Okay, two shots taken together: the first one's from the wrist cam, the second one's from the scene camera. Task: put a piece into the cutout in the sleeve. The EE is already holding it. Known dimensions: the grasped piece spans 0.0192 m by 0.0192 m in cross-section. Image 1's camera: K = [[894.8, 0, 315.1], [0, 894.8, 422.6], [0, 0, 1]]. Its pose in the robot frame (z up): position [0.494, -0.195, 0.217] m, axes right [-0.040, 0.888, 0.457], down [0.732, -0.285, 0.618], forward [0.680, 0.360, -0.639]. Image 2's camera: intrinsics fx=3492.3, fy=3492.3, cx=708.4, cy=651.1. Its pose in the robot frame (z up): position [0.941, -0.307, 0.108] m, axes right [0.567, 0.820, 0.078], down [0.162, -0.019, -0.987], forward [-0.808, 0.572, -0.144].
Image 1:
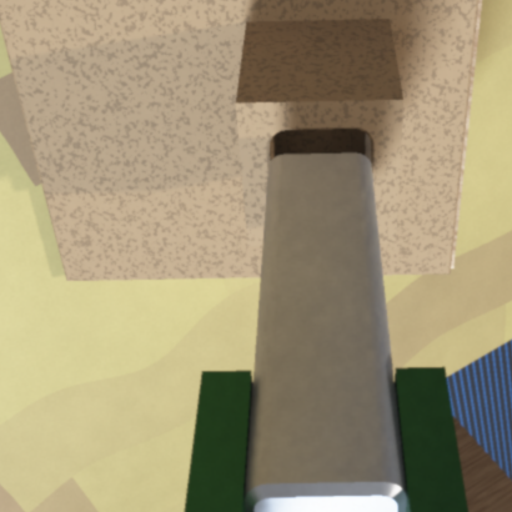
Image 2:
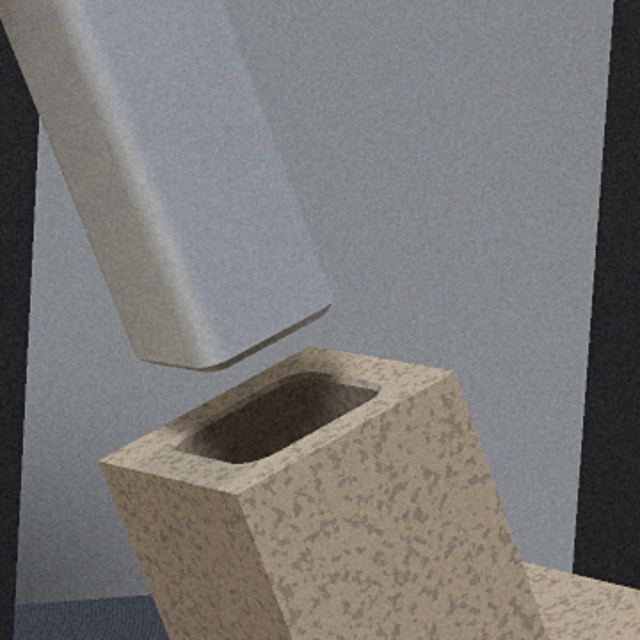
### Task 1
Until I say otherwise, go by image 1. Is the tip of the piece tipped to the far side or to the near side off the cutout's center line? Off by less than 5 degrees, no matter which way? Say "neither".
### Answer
neither

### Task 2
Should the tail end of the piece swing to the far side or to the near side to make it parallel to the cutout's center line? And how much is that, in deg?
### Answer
1.2 degrees to the far side

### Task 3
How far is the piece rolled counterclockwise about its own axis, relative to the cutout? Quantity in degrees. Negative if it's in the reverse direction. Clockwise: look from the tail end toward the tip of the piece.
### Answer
0.0

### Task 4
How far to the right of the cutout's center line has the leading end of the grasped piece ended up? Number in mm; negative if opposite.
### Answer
-0.1

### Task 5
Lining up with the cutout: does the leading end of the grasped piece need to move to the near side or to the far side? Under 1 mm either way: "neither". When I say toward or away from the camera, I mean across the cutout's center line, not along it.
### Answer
far side

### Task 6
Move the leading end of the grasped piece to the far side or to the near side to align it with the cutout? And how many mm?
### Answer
1.4 mm to the far side
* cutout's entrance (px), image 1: (320, 177)
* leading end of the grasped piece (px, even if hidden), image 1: (320, 197)
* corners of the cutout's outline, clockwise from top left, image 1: (268, 131), (371, 129), (369, 219), (273, 221)
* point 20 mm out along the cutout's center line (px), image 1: (321, 232)
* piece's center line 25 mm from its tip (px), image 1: (321, 271)
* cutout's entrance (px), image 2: (275, 416)
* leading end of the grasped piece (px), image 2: (237, 336)
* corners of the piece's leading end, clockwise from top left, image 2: (143, 362), (258, 300), (333, 310), (216, 374)
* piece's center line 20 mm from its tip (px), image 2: (175, 176)
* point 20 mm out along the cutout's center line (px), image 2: (216, 259)
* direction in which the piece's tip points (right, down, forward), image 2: [0.30, 0.87, 0.39]
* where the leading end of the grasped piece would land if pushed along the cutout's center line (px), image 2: (267, 415)
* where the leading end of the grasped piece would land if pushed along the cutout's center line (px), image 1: (319, 170)
